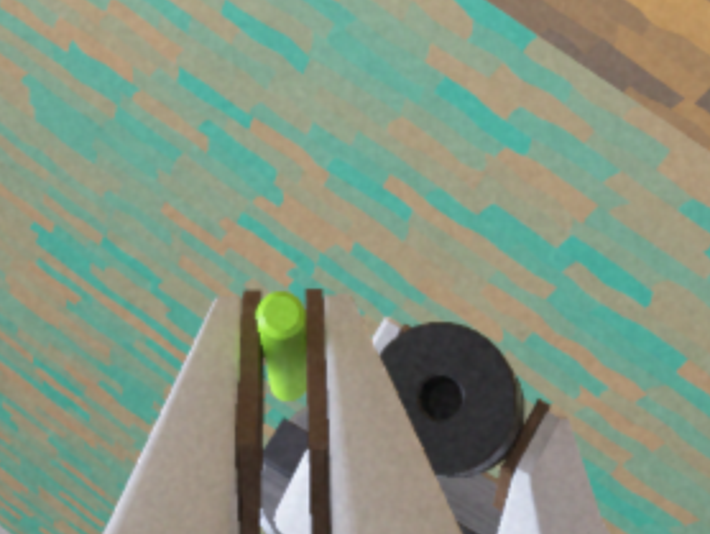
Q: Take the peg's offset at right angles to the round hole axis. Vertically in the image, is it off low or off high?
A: High
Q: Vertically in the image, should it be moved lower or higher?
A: Lower
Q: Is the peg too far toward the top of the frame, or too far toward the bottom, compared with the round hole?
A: Too far toward the top
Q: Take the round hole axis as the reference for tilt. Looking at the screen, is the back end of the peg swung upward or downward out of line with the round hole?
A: upward
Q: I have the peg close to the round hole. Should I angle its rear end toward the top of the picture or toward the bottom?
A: Bottom
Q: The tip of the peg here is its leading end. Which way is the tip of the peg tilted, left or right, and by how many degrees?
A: Left, 10.5 degrees
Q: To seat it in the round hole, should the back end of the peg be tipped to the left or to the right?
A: left
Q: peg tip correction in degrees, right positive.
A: 10.5
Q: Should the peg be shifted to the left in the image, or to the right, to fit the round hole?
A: It should be shifted to the right.
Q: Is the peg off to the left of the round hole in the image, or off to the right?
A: It's off to the left.
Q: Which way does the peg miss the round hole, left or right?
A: left
